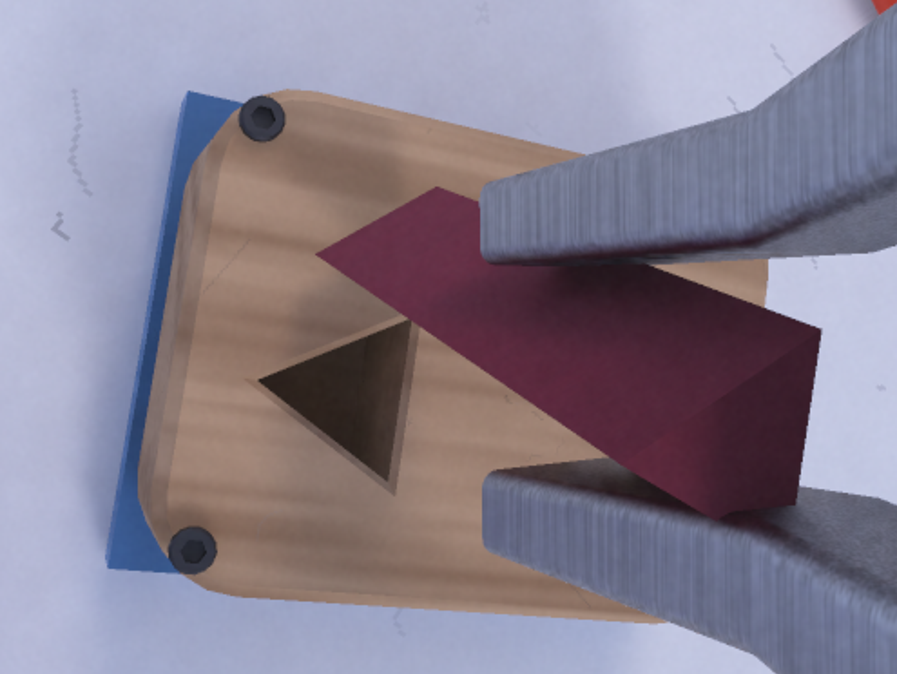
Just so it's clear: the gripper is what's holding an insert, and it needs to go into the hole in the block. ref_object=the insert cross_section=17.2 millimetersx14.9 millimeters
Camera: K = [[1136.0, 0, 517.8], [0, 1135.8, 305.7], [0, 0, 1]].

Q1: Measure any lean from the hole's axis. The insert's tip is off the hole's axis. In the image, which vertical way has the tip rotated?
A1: Up
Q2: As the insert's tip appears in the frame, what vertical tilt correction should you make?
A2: Tip tilted down
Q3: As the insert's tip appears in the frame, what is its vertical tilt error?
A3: Tip tilted up
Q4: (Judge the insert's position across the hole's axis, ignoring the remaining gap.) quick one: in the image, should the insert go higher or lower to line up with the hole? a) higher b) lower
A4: b
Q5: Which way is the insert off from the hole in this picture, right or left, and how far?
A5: Right, 3 mm
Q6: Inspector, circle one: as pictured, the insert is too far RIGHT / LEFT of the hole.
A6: Right
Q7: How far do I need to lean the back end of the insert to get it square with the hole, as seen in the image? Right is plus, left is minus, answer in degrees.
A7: -4°
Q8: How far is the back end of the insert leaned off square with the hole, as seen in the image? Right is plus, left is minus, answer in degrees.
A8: 4°
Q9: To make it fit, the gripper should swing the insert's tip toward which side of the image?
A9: Right
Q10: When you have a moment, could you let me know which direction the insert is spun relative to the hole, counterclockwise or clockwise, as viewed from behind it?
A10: Counterclockwise
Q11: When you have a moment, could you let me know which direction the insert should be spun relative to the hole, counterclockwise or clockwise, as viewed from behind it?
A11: Clockwise
